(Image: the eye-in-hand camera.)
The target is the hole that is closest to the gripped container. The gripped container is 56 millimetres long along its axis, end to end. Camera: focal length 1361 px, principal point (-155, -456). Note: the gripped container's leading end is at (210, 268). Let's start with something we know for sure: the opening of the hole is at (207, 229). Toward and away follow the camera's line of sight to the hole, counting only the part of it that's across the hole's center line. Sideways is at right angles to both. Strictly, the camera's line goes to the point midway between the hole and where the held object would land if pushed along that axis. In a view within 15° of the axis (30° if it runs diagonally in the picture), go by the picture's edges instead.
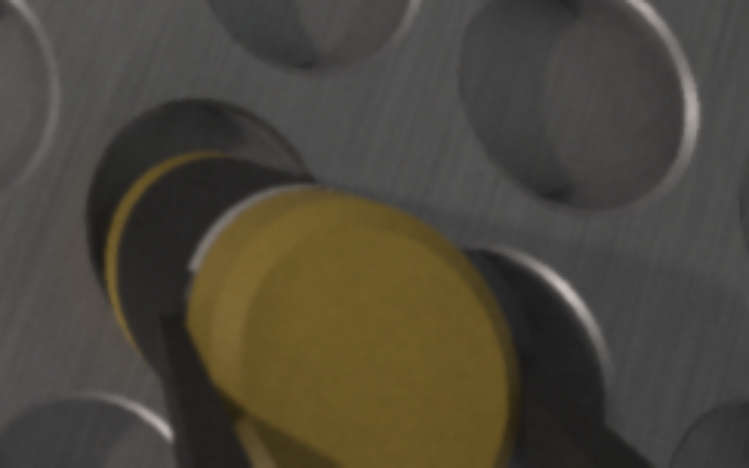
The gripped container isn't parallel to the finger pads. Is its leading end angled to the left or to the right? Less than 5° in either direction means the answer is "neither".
neither
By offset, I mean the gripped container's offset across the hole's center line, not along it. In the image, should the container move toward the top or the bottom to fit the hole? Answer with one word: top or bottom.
top
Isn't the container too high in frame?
No
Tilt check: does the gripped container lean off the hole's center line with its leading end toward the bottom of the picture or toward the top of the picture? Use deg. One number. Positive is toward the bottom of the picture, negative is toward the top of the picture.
0
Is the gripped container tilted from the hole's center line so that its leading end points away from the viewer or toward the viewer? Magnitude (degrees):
0°
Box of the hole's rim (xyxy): [93, 106, 321, 358]
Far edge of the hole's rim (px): (312, 291)
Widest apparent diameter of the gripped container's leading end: 207 px
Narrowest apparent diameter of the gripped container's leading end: 179 px
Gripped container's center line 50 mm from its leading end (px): (350, 358)
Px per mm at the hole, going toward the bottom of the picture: 8.3
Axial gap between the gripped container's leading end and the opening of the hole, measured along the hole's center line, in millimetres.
Unclear from nearly end-on: about 0 to 19 mm. A look from the side would help.
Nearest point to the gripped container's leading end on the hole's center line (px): (211, 231)
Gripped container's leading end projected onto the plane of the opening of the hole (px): (206, 265)
